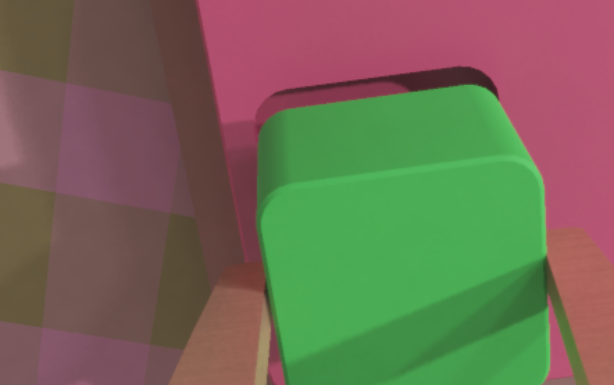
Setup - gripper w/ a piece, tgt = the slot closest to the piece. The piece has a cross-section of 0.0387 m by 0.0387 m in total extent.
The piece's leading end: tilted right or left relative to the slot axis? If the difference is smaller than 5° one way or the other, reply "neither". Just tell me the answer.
neither
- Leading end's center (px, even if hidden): (389,209)
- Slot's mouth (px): (385,193)
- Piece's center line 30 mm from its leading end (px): (409,296)
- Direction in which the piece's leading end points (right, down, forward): [-0.08, -0.50, 0.86]
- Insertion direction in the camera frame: [-0.07, -0.50, 0.86]
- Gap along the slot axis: 7.5 mm
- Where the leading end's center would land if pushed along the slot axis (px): (385,191)
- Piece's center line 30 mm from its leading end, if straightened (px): (407,296)
